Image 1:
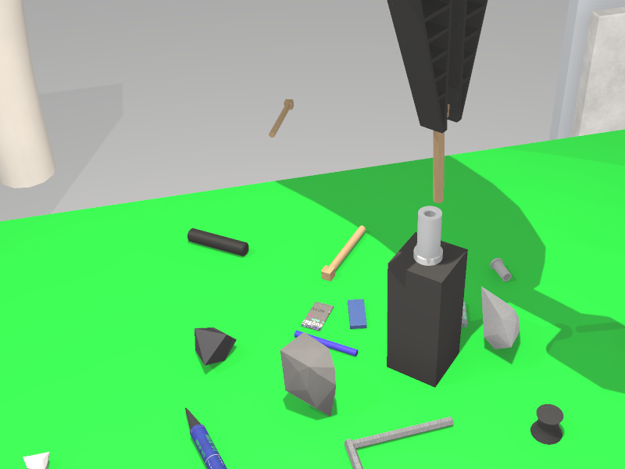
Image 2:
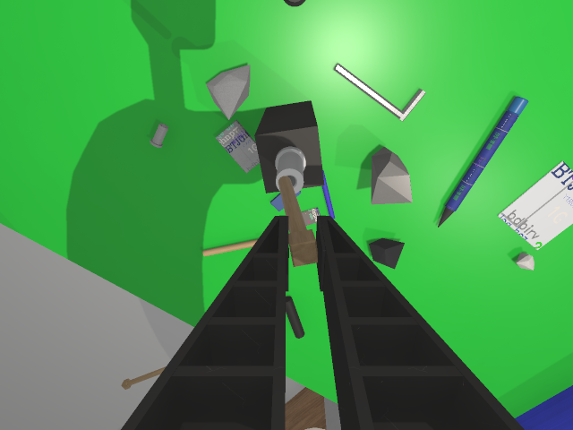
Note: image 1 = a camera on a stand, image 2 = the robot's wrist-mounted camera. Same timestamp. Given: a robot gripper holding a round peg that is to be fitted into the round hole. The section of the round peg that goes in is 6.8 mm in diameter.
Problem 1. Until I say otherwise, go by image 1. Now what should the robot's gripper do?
Tilt the round peg's rear end 2 degrees to the right and 7 degrees away from the viewer, pivoting on its tip. Shift the round peg 4.9 mm to the left. Then push it straight in.
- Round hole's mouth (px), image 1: (430, 212)
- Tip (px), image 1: (438, 199)
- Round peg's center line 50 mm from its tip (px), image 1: (438, 138)
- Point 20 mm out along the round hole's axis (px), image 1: (431, 187)
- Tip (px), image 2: (284, 182)
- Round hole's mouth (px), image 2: (289, 181)
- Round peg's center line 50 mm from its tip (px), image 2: (296, 223)
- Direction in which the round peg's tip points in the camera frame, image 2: [-0.10, -0.42, 0.90]
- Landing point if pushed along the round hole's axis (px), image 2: (285, 174)
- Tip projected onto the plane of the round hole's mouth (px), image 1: (437, 213)
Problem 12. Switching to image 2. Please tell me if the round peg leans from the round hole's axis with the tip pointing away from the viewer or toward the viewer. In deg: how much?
Away, 3 degrees
